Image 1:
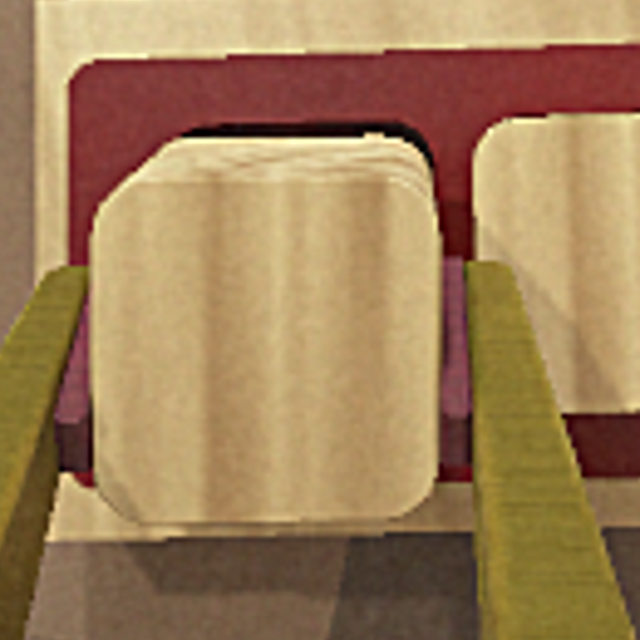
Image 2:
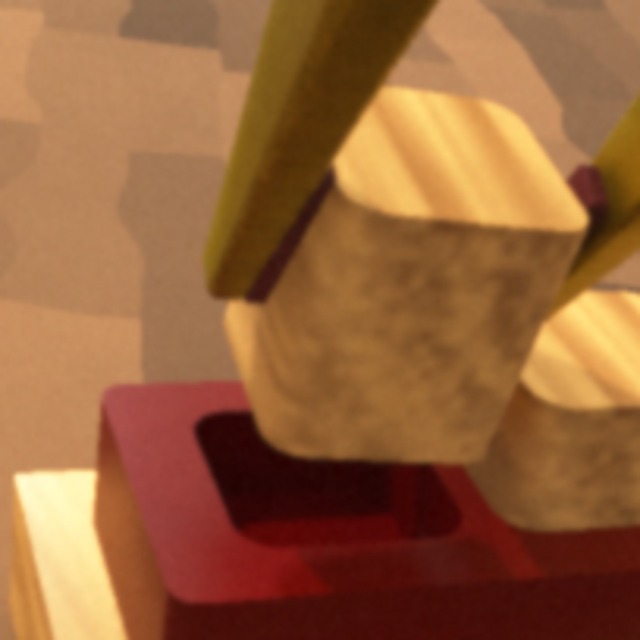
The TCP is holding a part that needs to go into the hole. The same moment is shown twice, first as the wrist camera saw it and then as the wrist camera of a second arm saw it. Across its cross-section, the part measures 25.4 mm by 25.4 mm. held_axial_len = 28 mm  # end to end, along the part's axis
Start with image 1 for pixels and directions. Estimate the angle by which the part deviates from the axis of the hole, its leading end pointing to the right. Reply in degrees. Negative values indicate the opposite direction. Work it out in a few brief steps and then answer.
Leading end at (289, 279)
20 mm back along its center line: (274, 326)
If it were straight, that would be at (251, 296)
The difference has a component of 22.4 px to the right
At about 12.74 px/mm, that's 22.4 / 12.74 = 1.8 mm
Its rear end leans asin(1.8 / 20) = 5° that way, so its leading end points to the left
=> -5
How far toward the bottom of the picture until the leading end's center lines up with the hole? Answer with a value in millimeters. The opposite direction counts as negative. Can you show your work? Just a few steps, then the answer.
Leading end at (289, 279), hole at (299, 261)
Gap along the axis ≈ 12.2 mm
Pushed straight in, it lands at (307, 271)
Its miss has a component of 9.7 px toward the bottom of the picture
Scale that way ≈ 10.59 px/mm
Offset = 9.7 / 10.59 = 0.9 mm
=> -0.9
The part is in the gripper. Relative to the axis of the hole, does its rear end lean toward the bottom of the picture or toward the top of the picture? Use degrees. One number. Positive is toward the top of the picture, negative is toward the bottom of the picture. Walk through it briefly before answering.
Leading end at (289, 279)
20 mm back along its center line: (274, 326)
If it were straight, that would be at (251, 296)
The difference has a component of 30.0 px toward the bottom of the picture
At about 13.01 px/mm, that's 30.0 / 13.01 = 2.3 mm
Its rear end leans asin(2.3 / 20) = 7° that way, so its leading end points toward the top of the picture
=> -7
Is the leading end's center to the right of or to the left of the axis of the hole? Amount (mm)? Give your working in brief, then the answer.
Leading end at (289, 279), hole at (299, 261)
Gap along the axis ≈ 12.2 mm
Pushed straight in, it lands at (307, 271)
Its miss has a component of 8.6 px to the right
Scale that way ≈ 10.41 px/mm
Offset = 8.6 / 10.41 = 0.8 mm
=> Right, 0.8 mm
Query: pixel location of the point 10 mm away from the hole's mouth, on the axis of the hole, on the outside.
(283, 267)
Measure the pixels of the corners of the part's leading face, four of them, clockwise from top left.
(144, 137), (432, 136), (432, 420), (144, 424)
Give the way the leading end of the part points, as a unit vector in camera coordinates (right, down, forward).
[-0.05, 0.00, 1.00]
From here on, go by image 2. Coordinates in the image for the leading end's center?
(352, 384)
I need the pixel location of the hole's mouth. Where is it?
(325, 471)
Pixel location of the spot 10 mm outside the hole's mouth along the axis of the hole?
(339, 397)
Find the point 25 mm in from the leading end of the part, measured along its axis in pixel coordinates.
(425, 182)
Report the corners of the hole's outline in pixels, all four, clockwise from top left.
(184, 412), (394, 404), (477, 535), (242, 551)
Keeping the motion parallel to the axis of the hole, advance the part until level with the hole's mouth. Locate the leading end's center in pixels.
(334, 475)
